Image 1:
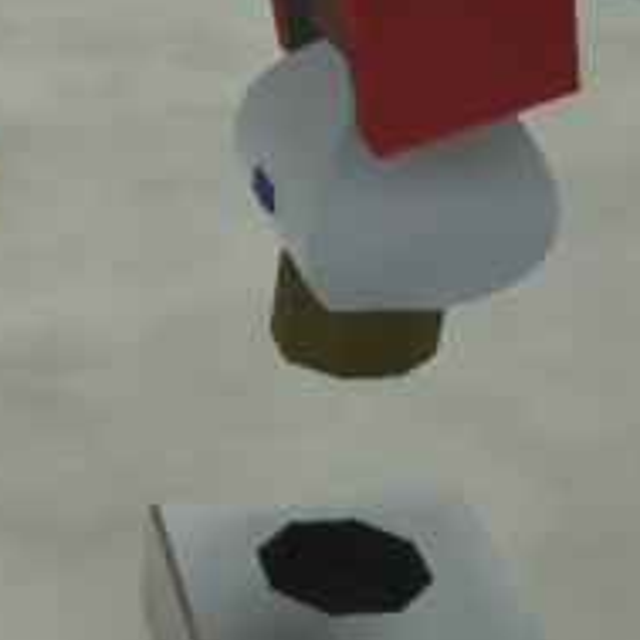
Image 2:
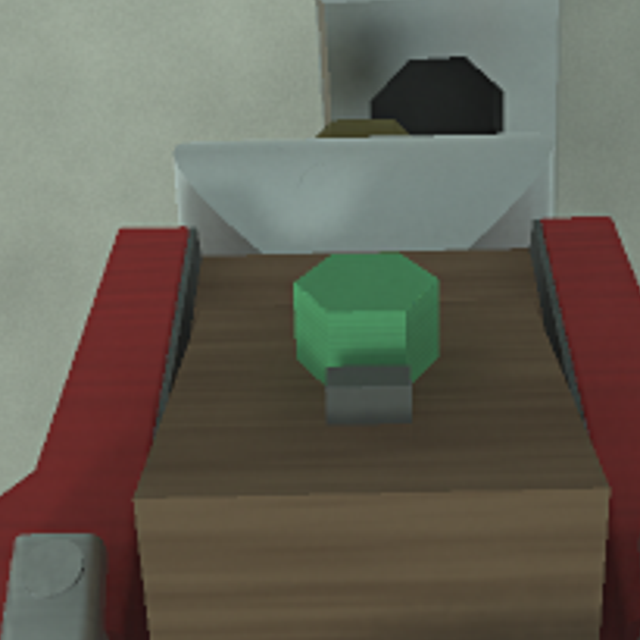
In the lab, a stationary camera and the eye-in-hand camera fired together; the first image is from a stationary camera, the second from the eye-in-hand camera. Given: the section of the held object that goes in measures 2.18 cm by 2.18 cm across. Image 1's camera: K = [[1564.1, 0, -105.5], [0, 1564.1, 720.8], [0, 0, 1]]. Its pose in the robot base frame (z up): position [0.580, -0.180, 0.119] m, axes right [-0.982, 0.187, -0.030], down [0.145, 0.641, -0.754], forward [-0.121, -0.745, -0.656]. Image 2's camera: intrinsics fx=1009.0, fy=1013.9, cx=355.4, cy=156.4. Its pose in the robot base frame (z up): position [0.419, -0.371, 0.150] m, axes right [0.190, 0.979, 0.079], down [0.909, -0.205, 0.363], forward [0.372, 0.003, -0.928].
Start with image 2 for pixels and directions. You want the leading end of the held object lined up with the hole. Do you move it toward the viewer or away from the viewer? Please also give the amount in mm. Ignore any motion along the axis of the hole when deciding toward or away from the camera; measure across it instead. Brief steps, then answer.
Image 2: tip at (363, 185), hole at (438, 123)
Image 1: tip at (350, 348), hole at (343, 565)
Let g be the gap along the axis, d the offset away from image 2's camera, and s the offset to the right in image 2
s ≈ -14.8 mm
In image 2 it looks 3.7 mm out along the axis: 0.37 g + 0.92 d + 0.1 s = 3.7
In image 1 it looks 30.7 mm out along the axis: 0.83 g - 0.34 d - 0.45 s = 30.7
Solving: g = 26.8 mm, d = -5.2 mm
Final answer: away, 5.2 mm
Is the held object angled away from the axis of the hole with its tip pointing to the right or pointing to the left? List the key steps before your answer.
Tip at (363, 185)
50 mm back along its center line: (368, 361)
If it were straight, that would be at (404, 369)
The difference has a component of 31.1 px to the left
At about 9.43 px/mm, that's 31.1 / 9.43 = 3.3 mm
Its back end leans asin(3.3 / 50) = 4° that way, so its tip points to the right
Final answer: right
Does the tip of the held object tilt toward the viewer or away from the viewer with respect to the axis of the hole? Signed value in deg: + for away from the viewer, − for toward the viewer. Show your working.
If it were straight, the held object would be seen about 24° from end-on
It's seen about 22° from end-on
Its back end leans 24 - 22 = 2° toward the viewer, so its tip points away from the viewer
Final answer: 2
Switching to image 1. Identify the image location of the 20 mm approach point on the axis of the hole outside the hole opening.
(366, 447)
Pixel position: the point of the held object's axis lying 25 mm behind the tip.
(381, 172)
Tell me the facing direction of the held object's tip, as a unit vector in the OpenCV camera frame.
[0.01, 0.80, 0.60]
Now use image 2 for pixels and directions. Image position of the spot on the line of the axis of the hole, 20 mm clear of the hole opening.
(457, 165)
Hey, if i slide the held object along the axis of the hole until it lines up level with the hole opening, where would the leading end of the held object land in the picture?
(350, 125)
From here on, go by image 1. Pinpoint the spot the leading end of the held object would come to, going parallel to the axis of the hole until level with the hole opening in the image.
(322, 507)
